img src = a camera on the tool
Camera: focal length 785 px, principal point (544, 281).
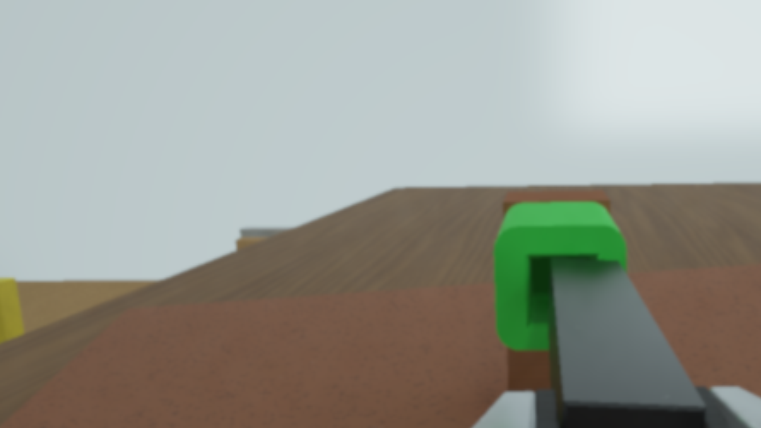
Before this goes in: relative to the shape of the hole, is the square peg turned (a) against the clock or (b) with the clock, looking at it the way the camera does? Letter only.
b
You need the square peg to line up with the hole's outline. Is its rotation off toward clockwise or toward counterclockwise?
It's off toward clockwise.
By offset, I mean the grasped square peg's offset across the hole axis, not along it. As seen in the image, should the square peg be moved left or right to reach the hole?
Left
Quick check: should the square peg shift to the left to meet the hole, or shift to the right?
It should shift to the left.
